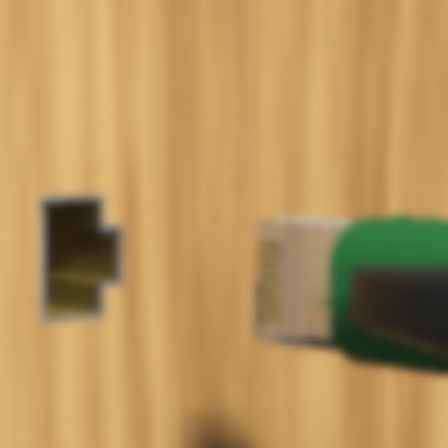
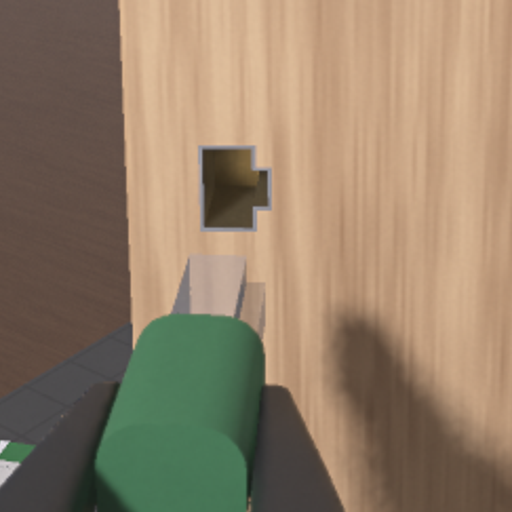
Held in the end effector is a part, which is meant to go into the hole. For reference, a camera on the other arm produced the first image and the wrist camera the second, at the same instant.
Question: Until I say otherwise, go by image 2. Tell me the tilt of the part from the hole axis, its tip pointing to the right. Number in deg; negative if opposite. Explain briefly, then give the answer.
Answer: Tip at [218, 299]
30 mm back along its center line: [179, 460]
If it were straight, that would be at [185, 461]
The difference has a component of 5.8 px to the left
At about 10.9 px/mm, that's 5.8 / 10.9 = 0.5 mm
Its rear end leans asin(0.5 / 30) = 1° that way, so its tip points to the right
So: +1
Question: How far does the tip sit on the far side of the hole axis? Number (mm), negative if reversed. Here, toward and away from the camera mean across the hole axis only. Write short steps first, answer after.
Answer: Image 2: tip at [218, 299], hole at [227, 188]
Image 1: tip at [282, 278], hole at [72, 258]
Let g be the gap along the axis, d the offset away from image 2's camera, and s the offset to the right in image 2
s ≈ 2.0 mm
In image 2 it looks 12.6 mm out along the axis: 0.41 g + 0.91 d - 0.01 s = 12.6
In image 1 it looks 20.1 mm out along the axis: 0.57 g - 0.06 d + 0.82 s = 20.1
Solving: g = 32.3 mm, d = -0.7 mm
So: -0.7
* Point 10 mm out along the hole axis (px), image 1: [129, 264]
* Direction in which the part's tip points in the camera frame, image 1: [-0.66, -0.08, 0.75]
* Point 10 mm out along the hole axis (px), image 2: [220, 218]
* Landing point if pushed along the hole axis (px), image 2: [242, 188]
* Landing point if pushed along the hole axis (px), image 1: [88, 256]
